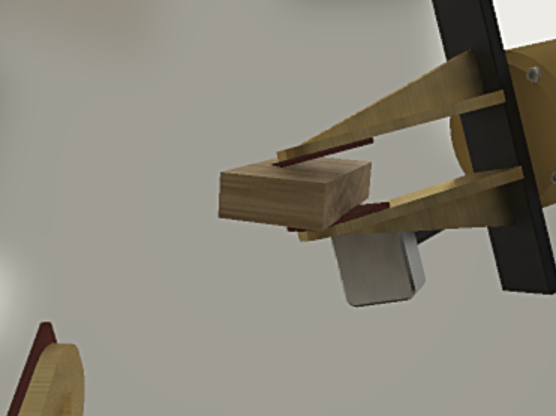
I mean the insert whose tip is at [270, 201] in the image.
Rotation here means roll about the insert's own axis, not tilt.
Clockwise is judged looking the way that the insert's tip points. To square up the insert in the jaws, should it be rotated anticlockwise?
no

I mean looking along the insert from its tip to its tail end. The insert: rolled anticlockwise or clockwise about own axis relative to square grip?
clockwise

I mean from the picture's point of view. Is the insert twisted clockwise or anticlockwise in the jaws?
clockwise
